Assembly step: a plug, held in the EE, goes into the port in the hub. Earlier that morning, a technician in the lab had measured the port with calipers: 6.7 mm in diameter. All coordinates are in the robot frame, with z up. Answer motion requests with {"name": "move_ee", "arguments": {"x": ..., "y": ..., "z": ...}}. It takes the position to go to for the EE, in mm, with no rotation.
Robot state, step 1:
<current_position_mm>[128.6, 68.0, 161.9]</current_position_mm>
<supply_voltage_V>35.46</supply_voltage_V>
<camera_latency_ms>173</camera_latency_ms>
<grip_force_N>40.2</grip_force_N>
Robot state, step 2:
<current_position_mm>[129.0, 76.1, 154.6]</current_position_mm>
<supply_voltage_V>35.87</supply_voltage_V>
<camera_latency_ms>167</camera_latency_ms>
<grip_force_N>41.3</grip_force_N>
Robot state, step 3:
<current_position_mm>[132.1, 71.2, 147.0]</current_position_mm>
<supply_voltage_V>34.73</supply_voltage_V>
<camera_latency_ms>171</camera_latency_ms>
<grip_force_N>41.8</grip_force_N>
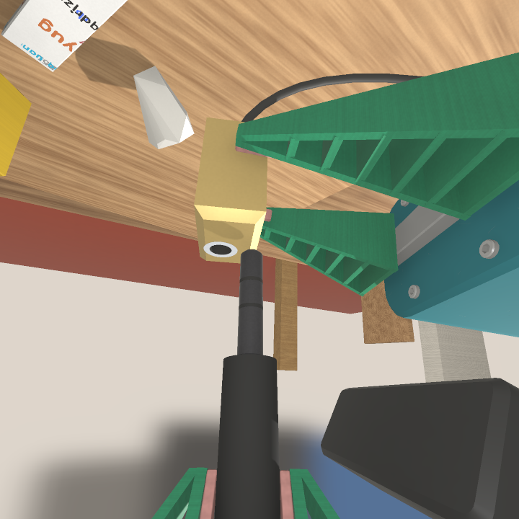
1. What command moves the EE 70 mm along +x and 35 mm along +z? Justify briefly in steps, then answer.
Now at [132.1, 71.2, 147.0]
Move by [70.0, 0.0, 35.0]
x: 132.1 + 70.0 = 202.1
y: 71.2 + 0.0 = 71.2
z: 147.0 + 35.0 = 182.0
Answer: {"name": "move_ee", "arguments": {"x": 202.1, "y": 71.2, "z": 182.0}}
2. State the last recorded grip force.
41.8 N
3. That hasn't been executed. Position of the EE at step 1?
[128.6, 68.0, 161.9]
